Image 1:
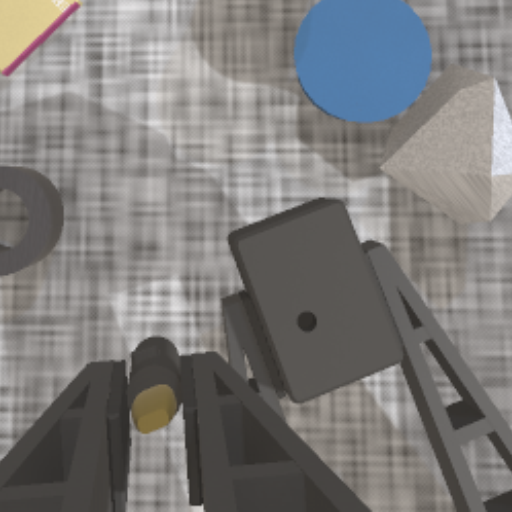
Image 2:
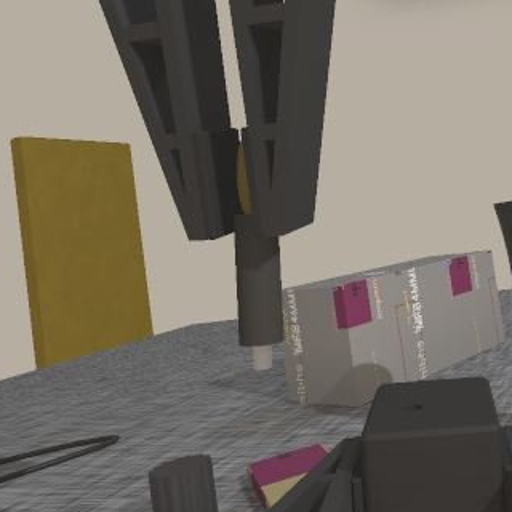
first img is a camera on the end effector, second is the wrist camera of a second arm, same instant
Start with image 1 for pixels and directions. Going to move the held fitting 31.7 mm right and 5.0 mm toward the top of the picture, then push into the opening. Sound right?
Yes. It's already straight, so go ahead.
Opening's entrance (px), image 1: (307, 321)
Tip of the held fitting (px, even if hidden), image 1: (156, 355)
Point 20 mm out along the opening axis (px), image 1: (323, 338)
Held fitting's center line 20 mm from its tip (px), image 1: (155, 377)
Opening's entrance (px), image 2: (412, 407)
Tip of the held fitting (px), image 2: (263, 367)
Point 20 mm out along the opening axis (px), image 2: (406, 309)
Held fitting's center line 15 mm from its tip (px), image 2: (259, 296)
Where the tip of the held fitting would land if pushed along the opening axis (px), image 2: (265, 409)
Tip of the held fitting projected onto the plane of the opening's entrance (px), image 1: (157, 347)
